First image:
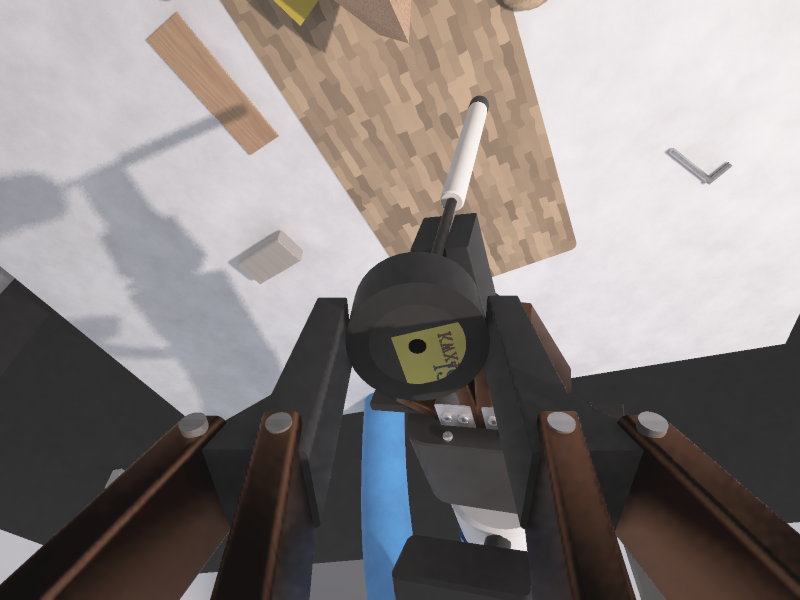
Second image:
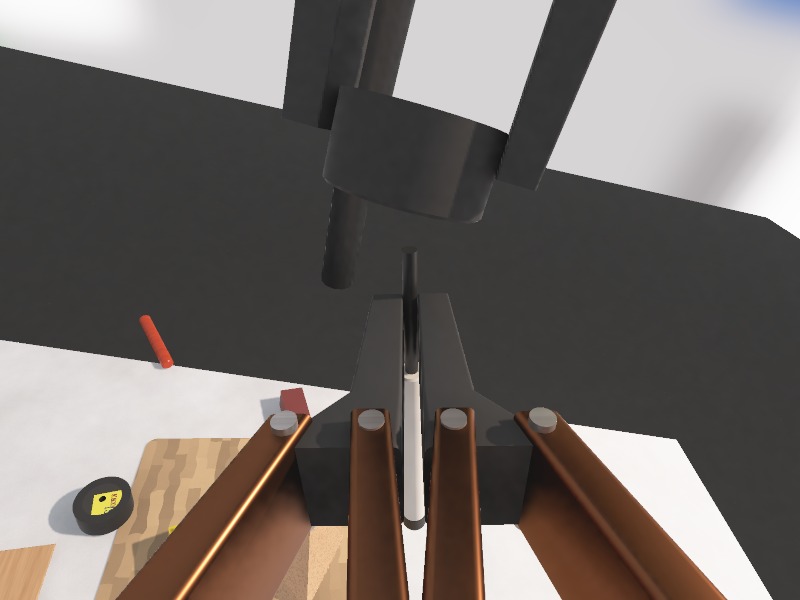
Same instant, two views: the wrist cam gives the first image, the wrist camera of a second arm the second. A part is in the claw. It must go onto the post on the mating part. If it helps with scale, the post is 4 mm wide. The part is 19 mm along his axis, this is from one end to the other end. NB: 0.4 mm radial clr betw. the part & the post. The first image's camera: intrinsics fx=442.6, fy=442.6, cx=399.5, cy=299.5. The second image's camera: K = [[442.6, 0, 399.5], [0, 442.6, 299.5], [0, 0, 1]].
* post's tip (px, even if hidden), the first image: (430, 276)
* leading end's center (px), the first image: (416, 308)
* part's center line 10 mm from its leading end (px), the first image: (417, 326)
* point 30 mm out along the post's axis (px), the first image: (408, 351)
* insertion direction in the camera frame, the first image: [0.24, -0.72, 0.65]
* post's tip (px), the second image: (409, 249)
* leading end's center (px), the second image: (402, 198)
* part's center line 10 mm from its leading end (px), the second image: (413, 155)
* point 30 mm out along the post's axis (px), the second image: (407, 125)
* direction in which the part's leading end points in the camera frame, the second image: [-0.26, 0.90, 0.34]
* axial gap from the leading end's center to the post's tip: 14 mm
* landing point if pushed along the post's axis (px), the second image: (403, 250)
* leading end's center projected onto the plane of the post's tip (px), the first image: (426, 277)

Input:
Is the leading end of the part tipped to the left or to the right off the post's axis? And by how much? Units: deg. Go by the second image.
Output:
17 deg left

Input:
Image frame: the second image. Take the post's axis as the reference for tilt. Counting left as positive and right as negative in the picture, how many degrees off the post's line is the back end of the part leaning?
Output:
-17°

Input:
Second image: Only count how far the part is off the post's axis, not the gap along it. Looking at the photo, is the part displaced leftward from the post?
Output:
Yes

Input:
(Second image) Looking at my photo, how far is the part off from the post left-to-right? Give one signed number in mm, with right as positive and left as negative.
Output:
-1 mm

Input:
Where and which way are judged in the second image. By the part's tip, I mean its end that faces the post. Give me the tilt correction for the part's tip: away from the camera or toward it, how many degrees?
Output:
Away from the camera, 14°

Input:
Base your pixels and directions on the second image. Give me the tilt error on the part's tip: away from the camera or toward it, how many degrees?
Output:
Toward the camera, 14°

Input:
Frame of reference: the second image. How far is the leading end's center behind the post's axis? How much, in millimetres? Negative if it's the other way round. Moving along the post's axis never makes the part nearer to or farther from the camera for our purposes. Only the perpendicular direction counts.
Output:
0
